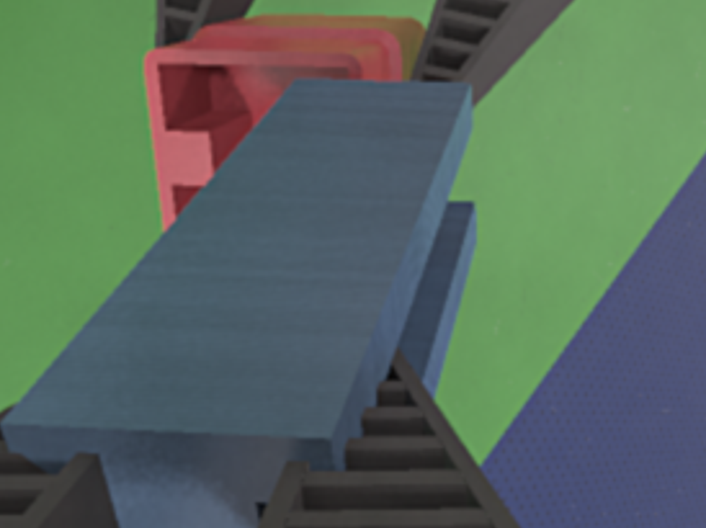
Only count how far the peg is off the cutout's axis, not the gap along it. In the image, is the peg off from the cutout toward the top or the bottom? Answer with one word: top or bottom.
top
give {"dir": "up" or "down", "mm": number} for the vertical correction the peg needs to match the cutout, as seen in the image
{"dir": "down", "mm": 0.6}
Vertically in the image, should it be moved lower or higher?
Lower
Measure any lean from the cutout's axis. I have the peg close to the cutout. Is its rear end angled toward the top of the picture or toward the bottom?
Bottom
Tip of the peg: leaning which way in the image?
Right
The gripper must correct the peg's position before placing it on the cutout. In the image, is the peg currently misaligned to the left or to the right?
To the right
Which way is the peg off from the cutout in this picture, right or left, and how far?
Right, 19.0 mm
